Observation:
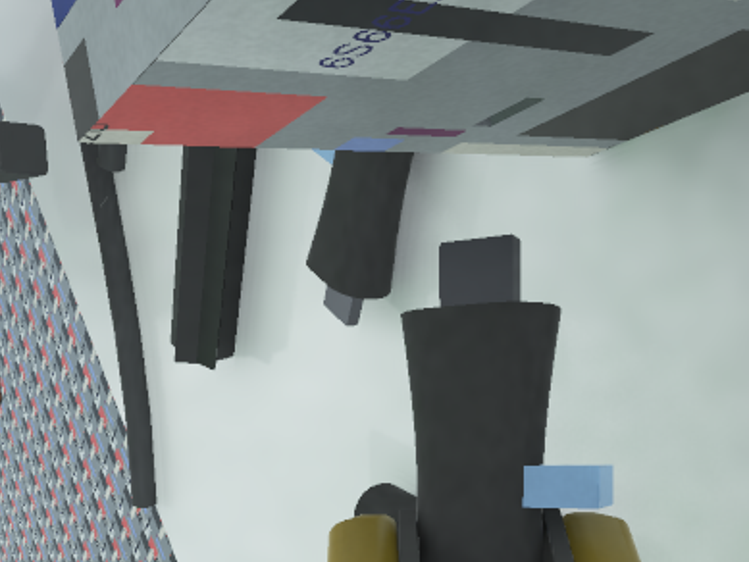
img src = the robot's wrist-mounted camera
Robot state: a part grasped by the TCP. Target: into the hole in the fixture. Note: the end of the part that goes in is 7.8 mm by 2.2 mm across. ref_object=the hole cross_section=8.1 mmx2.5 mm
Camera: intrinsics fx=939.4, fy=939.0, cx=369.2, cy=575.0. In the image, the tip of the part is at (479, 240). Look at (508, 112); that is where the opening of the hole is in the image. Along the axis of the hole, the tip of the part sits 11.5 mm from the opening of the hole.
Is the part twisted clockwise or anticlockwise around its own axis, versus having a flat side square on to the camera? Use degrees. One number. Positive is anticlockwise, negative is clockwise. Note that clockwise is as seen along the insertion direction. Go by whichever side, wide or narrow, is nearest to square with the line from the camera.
21
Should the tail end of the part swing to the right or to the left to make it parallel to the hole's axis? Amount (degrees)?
7° right
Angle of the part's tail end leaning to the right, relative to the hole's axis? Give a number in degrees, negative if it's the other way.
-7
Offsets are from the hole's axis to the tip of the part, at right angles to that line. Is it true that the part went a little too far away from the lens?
No
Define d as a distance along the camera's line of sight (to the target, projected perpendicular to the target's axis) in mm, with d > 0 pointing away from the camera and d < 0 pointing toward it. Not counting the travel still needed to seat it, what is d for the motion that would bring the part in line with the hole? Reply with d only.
1.0
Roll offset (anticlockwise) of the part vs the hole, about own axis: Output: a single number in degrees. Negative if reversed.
-29
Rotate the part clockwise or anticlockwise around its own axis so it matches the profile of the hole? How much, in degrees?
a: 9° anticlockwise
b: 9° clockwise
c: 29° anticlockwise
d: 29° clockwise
c
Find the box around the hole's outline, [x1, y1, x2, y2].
[472, 97, 546, 126]
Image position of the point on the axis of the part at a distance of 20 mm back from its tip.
(479, 442)
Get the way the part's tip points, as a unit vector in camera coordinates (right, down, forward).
[-0.01, -0.99, -0.14]
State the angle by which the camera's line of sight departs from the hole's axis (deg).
75
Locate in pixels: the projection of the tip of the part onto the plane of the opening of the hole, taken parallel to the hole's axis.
(465, 117)
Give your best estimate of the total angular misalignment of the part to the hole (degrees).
8
